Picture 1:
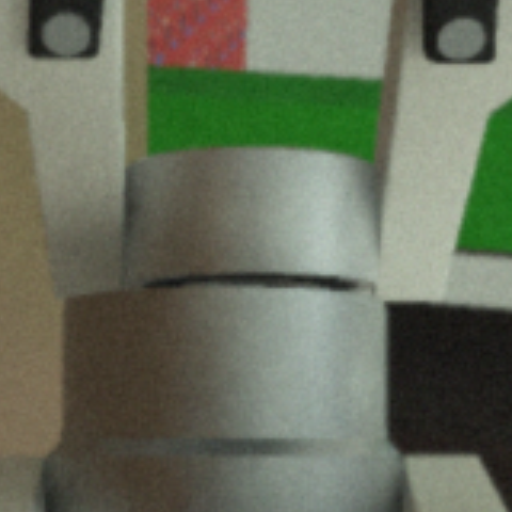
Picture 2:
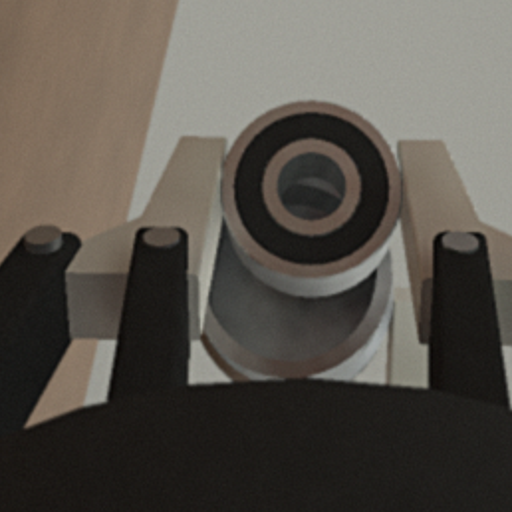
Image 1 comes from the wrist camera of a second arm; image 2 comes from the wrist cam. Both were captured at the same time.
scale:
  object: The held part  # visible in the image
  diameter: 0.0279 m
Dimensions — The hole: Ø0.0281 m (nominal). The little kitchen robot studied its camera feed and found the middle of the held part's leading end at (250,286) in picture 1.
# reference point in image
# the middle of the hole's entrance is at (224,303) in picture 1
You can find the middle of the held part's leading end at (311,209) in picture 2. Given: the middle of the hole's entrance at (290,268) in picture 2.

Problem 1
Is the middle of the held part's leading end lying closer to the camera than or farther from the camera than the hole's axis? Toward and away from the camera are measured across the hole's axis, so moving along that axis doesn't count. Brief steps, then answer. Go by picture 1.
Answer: Leading end at (250,286), hole at (224,303)
Gap along the axis ≈ 2.7 mm
Pushed straight in, it lands at (250,311)
Its miss has a component of 7.9 px farther from the camera
Scale that way ≈ 0.86 px/mm
Offset = 7.9 / 0.86 = 9.2 mm
Final answer: farther
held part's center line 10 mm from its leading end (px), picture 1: (249,196)
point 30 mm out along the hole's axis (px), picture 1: (224,21)
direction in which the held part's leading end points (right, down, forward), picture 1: [0.00, 0.99, -0.12]
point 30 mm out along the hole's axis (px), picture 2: (286,220)
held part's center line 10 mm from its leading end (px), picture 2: (311,191)
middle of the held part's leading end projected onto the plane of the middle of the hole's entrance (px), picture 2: (311,213)

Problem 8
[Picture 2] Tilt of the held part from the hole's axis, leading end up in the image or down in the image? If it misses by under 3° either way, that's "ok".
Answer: ok
